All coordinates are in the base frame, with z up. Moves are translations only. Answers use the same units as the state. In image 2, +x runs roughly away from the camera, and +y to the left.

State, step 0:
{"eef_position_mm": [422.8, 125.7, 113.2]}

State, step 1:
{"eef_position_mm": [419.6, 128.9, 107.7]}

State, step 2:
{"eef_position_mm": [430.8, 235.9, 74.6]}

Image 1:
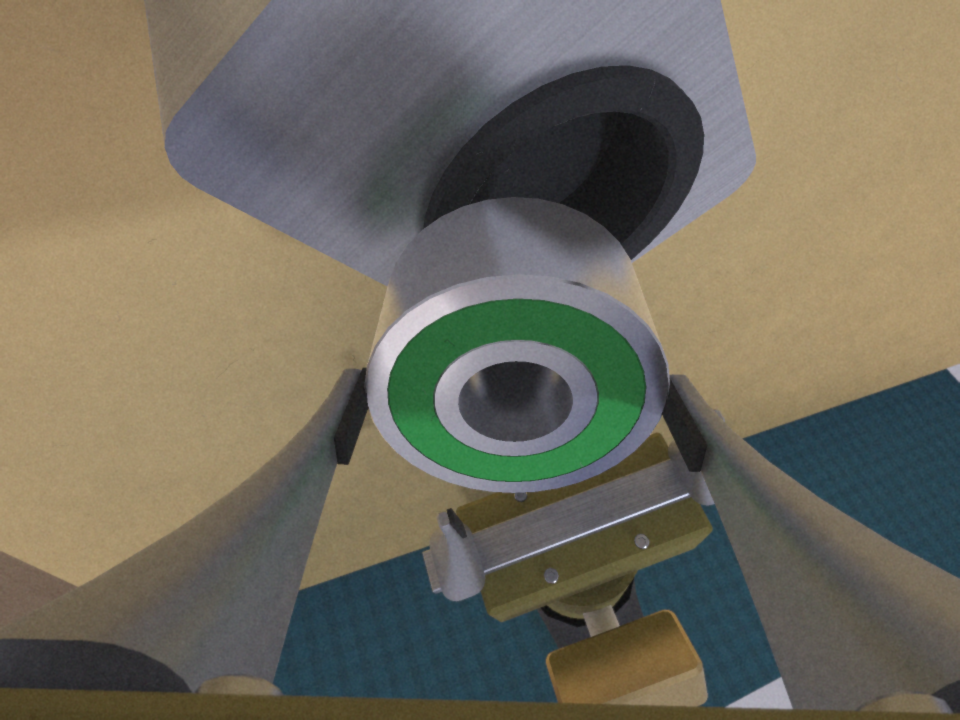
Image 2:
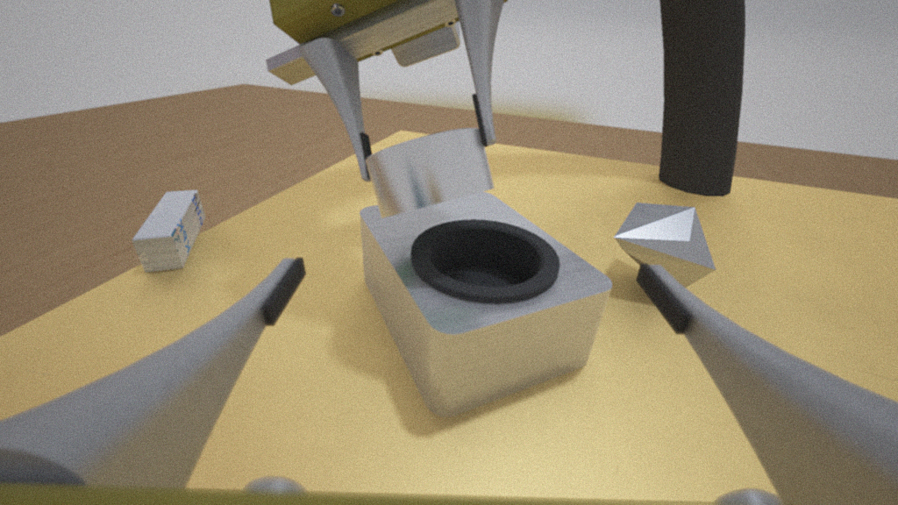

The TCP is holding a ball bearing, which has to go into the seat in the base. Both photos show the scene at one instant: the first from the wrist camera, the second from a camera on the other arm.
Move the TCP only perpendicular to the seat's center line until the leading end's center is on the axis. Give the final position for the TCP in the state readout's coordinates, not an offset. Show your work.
Now at [430.8, 235.9, 74.6]
Move by [-5.6, -19.0, 0.0]
x: 430.8 - 5.6 = 425.2
y: 235.9 - 19.0 = 216.9
z: 74.6 + 0.0 = 74.6
Final answer: [425.2, 216.9, 74.6]

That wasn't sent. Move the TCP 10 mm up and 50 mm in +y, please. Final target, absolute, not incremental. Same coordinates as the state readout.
[430.8, 285.9, 84.6]
